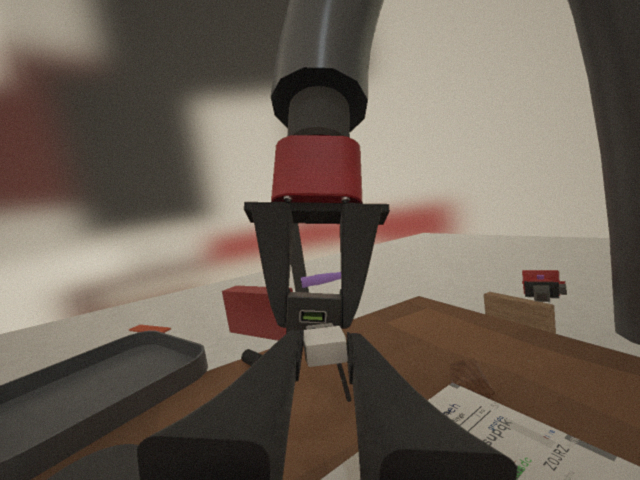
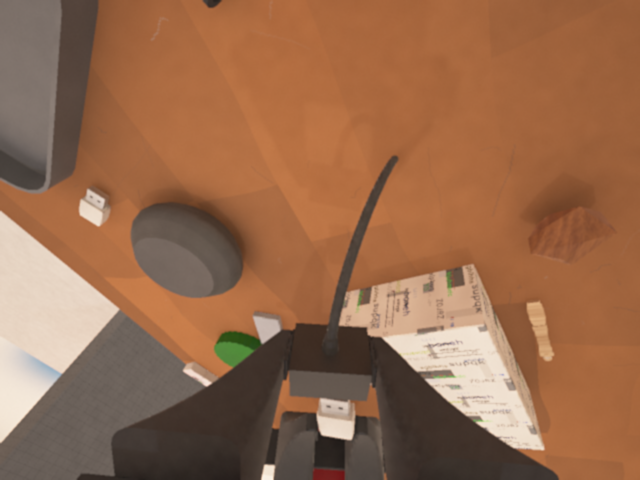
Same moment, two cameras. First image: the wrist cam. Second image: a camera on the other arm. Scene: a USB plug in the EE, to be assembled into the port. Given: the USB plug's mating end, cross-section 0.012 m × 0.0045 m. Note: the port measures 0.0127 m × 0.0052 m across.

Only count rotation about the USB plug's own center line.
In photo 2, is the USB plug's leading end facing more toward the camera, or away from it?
toward

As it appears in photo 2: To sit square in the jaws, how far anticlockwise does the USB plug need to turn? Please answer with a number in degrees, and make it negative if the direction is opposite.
+8
